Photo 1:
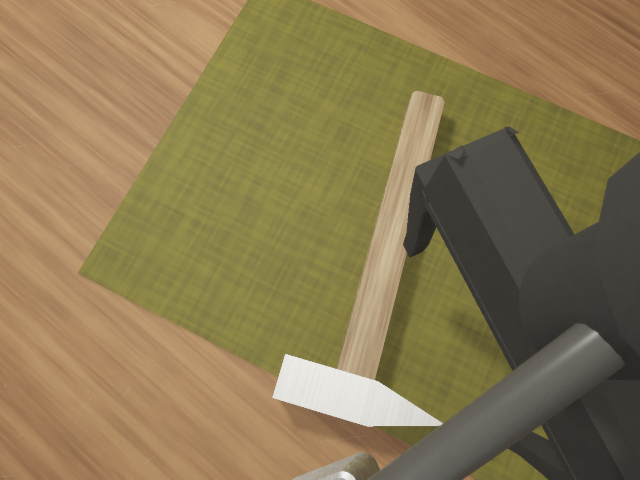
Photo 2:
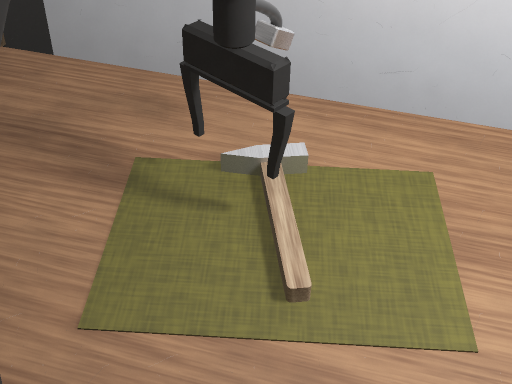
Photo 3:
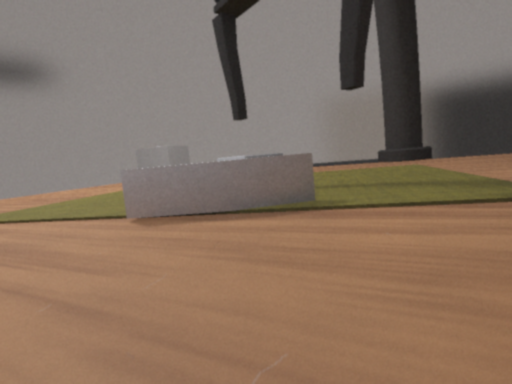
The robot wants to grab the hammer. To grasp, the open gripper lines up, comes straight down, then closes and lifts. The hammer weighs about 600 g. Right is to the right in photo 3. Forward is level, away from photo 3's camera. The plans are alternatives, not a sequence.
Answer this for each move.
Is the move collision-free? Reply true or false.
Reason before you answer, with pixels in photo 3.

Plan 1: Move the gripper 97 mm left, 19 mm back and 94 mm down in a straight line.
Path of the gripper's tip: (284, 107) to (161, 250)
Height above the table: 63 mm to -31 mm
After 51 mm, a finger hits the hammer at (302, 153).
Answer: false

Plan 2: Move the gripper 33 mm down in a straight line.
Path of the gripper's tip: (284, 107) to (288, 151)
Height above the table: 63 mm to 30 mm
Nothing is in the way.
Answer: true

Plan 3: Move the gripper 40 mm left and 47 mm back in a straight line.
Path of the gripper's tip: (284, 107) to (223, 100)
Height above the table: 63 mm to 63 mm
Nothing is in the way.
Answer: true
